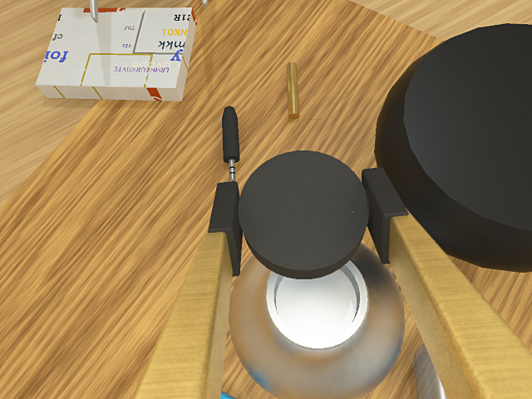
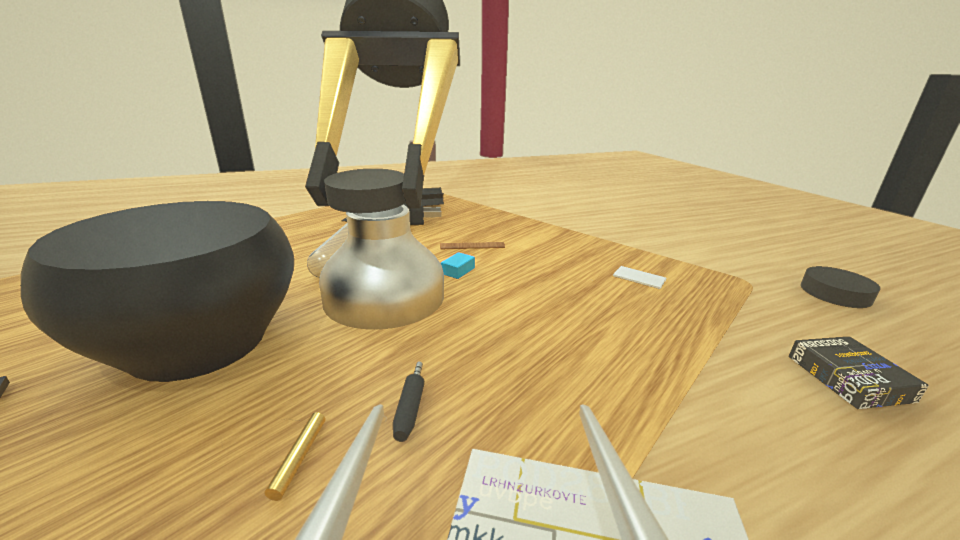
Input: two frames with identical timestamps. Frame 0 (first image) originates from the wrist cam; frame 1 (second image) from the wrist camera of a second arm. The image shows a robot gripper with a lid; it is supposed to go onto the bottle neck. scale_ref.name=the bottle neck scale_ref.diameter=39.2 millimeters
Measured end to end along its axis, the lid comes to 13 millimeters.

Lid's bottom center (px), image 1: [302, 220]
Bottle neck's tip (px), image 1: [316, 295]
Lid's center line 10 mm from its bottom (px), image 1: [302, 209]
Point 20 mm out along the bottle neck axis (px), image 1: [317, 284]
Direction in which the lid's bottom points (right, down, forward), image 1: [0.09, 0.40, 0.91]
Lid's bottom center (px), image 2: [368, 200]
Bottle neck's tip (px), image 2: [378, 209]
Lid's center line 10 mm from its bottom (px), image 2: [366, 182]
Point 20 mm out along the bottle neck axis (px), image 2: [375, 178]
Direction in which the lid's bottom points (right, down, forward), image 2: [-0.01, 0.89, 0.46]
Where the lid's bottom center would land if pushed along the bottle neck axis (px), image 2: [370, 222]
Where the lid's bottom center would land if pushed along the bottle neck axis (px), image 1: [303, 231]
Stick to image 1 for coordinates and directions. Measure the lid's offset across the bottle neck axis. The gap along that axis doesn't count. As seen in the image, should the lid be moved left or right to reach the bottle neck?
Right
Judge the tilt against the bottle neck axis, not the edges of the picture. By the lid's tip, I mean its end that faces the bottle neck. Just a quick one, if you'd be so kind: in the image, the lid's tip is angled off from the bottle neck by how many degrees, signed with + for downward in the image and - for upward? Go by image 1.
+2°
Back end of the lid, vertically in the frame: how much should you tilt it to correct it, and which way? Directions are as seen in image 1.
2°, down
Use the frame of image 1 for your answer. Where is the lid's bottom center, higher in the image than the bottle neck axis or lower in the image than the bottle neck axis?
Higher
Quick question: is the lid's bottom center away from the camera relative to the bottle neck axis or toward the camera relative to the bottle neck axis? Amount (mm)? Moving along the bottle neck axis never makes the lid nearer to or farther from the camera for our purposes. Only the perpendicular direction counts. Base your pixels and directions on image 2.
25 mm toward
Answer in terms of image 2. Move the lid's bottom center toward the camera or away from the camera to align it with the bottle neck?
Away
